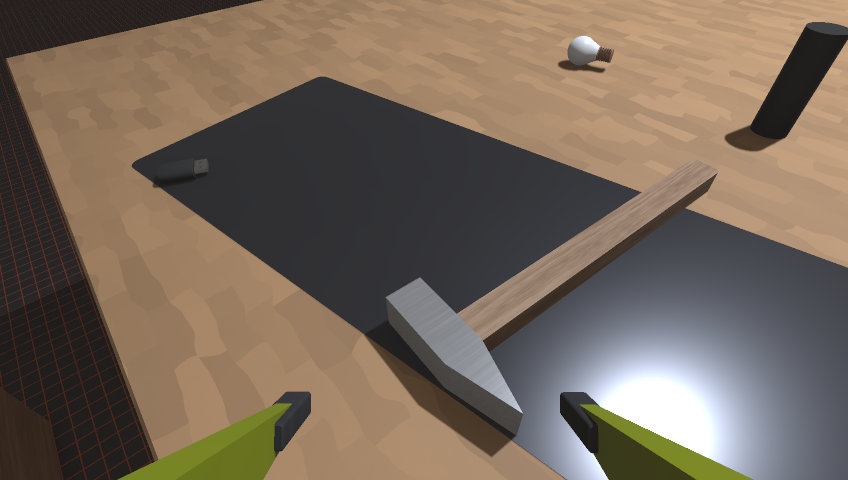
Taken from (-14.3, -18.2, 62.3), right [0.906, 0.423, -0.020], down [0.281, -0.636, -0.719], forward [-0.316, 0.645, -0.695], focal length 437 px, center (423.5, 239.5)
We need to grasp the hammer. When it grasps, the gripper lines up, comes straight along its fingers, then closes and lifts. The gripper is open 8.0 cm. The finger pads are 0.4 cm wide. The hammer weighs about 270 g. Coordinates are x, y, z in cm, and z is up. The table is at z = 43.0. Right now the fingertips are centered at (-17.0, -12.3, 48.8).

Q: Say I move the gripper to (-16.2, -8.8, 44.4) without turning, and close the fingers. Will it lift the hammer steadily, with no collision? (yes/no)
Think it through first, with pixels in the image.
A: Open fingertips: (392, 385) and (575, 386)
Their height above the table: 1.4 cm
Way in: clear.
The fingers overlap it by 1.3 cm from their tips.
Width at the pads: 2.2 cm
Once gripped, the pads press on it about 15° from head-on.
Weight: about 270 g
Center of mass: (472, 325)
The pads can hold that.
Answer: yes

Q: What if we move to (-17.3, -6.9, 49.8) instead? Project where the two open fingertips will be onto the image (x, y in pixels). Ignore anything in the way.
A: (379, 265) and (587, 265)

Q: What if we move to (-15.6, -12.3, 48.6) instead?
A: (350, 423) and (605, 424)
